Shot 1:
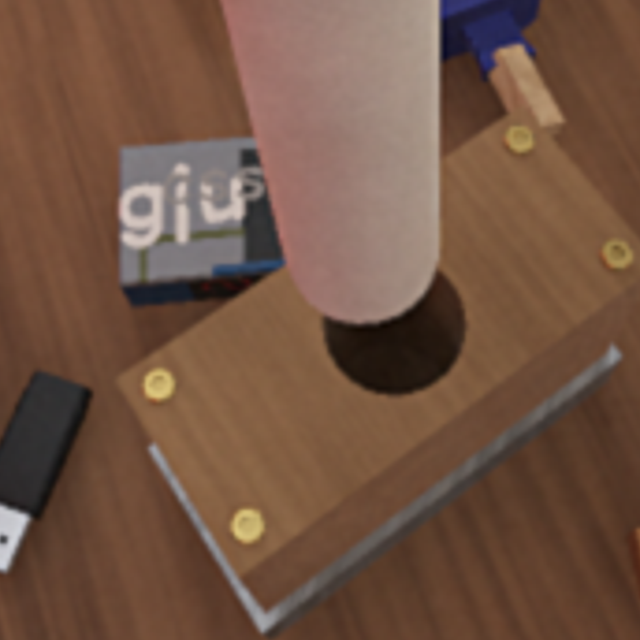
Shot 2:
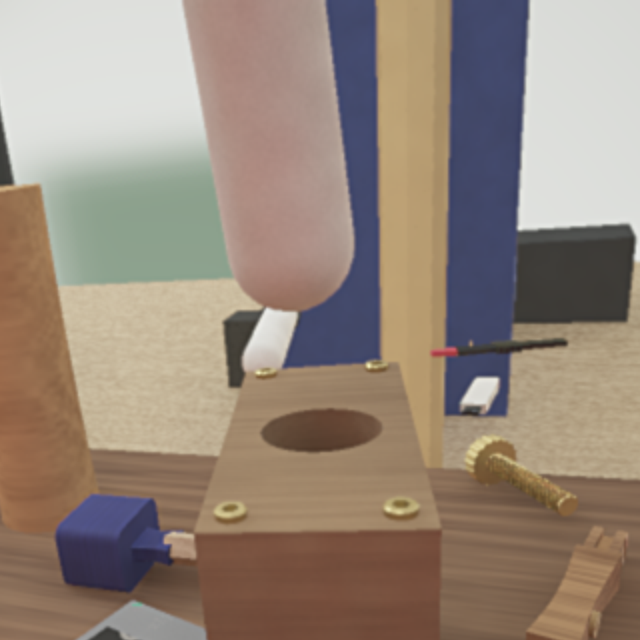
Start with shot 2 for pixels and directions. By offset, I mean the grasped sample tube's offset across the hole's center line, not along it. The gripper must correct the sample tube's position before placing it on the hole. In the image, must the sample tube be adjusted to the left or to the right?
To the right

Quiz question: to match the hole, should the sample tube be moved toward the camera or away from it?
Away from it

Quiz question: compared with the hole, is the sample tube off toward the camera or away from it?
Toward it

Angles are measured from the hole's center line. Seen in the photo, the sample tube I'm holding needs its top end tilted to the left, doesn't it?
No

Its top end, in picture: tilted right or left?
left
